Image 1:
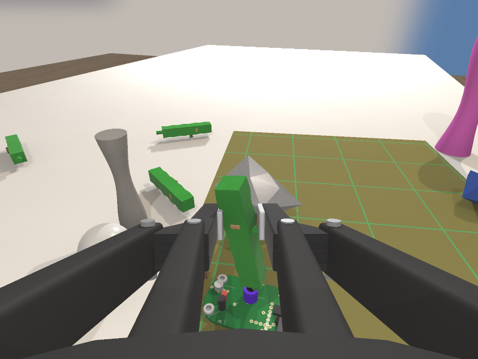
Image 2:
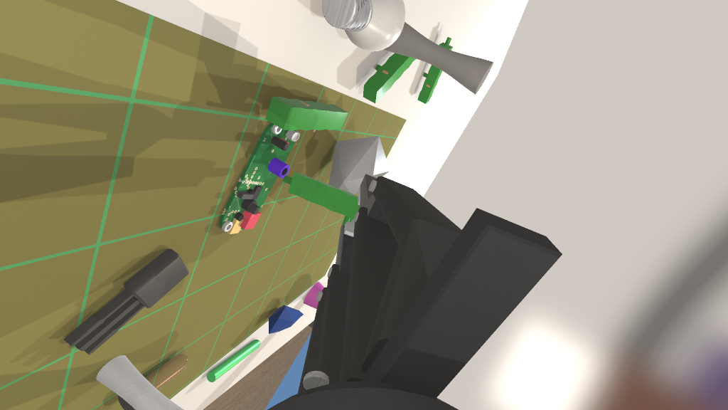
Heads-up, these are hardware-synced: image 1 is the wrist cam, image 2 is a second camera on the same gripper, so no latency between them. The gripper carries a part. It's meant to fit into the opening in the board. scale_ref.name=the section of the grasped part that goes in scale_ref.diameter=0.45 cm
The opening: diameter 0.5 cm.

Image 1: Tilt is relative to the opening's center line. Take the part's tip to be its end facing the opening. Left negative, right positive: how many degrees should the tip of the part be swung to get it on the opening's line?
-10°
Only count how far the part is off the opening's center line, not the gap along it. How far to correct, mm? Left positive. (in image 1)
3 mm
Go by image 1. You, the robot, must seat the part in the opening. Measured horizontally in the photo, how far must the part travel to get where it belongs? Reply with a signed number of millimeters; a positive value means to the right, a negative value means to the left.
-3 mm
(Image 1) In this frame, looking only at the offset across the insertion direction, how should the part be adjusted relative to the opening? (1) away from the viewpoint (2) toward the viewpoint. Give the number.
1
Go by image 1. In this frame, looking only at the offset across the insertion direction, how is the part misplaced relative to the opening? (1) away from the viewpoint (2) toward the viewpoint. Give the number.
2
